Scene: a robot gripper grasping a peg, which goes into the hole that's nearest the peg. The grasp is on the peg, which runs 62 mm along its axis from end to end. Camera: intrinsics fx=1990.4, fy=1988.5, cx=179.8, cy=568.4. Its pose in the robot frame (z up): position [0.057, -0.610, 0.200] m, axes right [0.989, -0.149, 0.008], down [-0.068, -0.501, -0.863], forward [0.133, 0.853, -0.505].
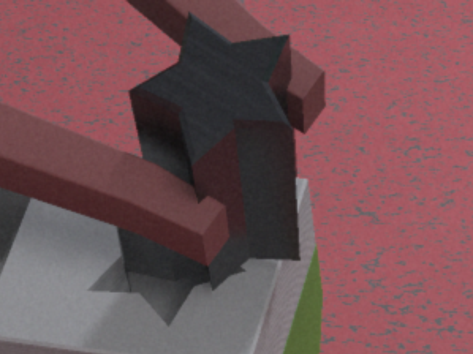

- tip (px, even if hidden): (235, 223)
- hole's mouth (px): (165, 260)
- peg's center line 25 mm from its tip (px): (228, 171)
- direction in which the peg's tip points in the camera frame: [0.08, 0.26, 0.96]
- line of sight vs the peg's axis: 25°
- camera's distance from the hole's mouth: 44.2 cm
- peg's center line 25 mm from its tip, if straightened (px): (221, 143)
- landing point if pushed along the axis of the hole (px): (237, 235)
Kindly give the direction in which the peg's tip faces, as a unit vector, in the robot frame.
[0.19, 0.68, -0.71]
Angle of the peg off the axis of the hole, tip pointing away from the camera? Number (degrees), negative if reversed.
17
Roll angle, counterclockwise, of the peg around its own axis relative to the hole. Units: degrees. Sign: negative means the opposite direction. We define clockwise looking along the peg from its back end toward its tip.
-21
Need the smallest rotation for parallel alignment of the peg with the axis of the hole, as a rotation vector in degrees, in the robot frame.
[-16, 1, -3]
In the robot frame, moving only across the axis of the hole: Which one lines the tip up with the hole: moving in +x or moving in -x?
-x
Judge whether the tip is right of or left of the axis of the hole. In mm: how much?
16.7 mm right
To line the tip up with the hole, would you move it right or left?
left
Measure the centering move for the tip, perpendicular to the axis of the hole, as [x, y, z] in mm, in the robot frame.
[-16.3, -1.4, -4.6]
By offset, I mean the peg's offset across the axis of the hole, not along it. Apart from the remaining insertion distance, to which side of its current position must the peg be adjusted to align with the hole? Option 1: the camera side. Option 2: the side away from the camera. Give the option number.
1
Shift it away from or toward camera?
Toward
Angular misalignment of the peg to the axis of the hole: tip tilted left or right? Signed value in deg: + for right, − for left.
-1
